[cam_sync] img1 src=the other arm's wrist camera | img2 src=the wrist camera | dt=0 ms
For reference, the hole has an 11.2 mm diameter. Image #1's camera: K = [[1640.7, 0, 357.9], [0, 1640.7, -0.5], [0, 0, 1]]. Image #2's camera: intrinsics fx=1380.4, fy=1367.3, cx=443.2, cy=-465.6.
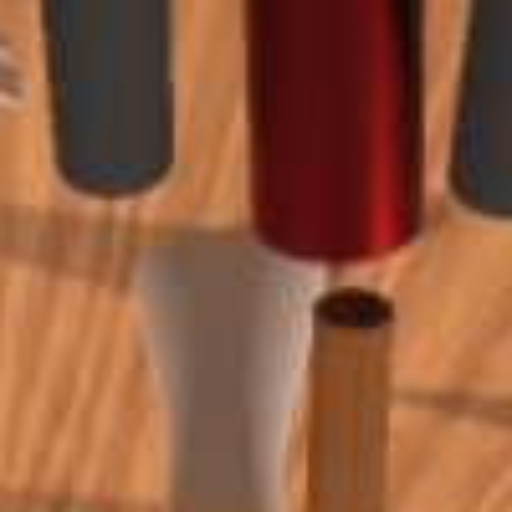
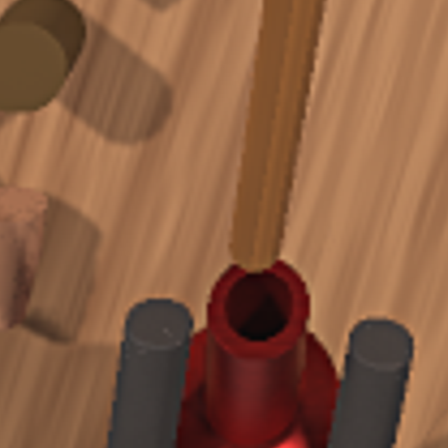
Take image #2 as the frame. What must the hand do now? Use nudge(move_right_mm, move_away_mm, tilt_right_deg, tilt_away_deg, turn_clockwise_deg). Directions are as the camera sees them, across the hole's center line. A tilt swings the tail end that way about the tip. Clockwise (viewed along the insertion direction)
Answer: nudge(1.4, -3.7, -2, 0, 0)
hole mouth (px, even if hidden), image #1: (337, 223)
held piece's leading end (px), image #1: (353, 308)
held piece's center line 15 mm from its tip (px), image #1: (348, 434)
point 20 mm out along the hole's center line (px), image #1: (338, 400)
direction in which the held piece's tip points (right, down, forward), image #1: [0.04, -0.93, -0.36]
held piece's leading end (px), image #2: (255, 245)
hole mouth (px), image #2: (259, 305)
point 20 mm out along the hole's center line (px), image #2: (264, 241)
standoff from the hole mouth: 11.7 mm
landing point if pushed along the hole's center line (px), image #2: (252, 282)
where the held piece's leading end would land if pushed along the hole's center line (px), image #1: (352, 205)
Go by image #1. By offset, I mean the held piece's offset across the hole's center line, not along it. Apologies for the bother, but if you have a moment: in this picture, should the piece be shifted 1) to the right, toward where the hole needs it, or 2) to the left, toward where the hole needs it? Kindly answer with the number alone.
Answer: 2
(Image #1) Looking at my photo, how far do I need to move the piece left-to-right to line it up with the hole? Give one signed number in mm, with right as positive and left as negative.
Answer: -1.5 mm
